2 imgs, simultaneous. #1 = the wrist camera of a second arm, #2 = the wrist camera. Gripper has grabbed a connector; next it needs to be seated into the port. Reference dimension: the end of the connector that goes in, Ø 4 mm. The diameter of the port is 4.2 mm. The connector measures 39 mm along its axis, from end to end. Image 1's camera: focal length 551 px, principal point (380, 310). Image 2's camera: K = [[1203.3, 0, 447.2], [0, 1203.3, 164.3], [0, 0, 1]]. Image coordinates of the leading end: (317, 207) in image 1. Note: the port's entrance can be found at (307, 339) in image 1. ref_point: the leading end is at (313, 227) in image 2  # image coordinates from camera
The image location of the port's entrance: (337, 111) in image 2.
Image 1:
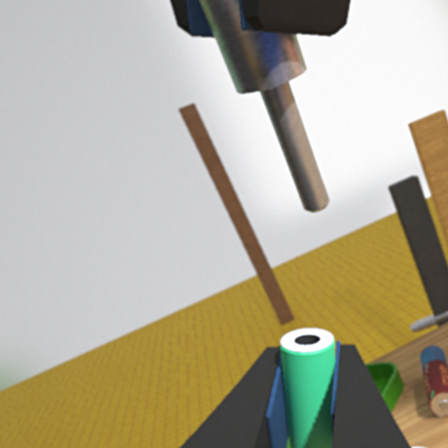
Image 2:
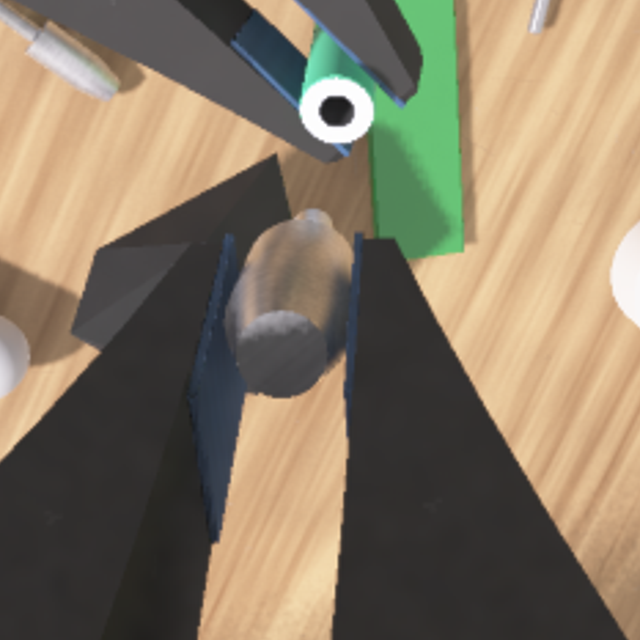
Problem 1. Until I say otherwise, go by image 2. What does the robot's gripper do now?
Tilt the connector's rear end 19.4° away from the camera, pivoting on its leading end. Move the connector 1.0 mm right and 2.7 mm toward the camera. Then push it straight in.
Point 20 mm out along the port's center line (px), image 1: (298, 213)
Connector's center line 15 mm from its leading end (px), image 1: (280, 103)
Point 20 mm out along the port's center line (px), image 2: (326, 202)
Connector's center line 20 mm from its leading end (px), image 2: (300, 279)
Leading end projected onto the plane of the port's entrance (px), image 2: (325, 131)
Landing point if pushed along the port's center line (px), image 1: (325, 337)
